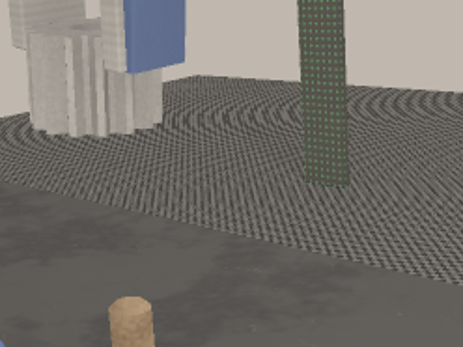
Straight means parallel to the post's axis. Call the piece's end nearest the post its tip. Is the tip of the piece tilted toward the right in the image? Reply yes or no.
no

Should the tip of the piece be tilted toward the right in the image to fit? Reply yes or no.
yes

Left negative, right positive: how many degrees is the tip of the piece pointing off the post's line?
-3°

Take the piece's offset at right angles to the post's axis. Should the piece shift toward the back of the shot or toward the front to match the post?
Toward the back

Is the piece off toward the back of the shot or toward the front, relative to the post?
Toward the front

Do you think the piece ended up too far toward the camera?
Yes

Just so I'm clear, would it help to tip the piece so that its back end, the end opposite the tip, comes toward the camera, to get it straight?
No

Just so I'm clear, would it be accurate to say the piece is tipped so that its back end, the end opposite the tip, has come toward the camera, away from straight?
Yes

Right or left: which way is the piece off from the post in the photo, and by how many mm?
Left, 3.1 mm

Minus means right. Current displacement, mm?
3.1 mm
